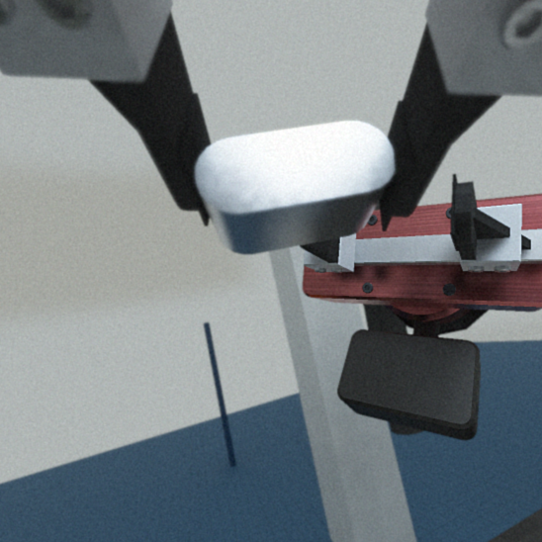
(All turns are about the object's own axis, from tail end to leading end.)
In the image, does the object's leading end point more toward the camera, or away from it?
Away

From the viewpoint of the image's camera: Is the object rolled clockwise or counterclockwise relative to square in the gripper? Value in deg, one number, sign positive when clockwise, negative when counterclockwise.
-15

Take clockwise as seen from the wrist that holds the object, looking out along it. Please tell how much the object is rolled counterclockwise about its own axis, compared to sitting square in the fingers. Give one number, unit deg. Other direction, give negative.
15

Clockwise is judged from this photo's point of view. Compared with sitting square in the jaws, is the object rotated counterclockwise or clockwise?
Counterclockwise
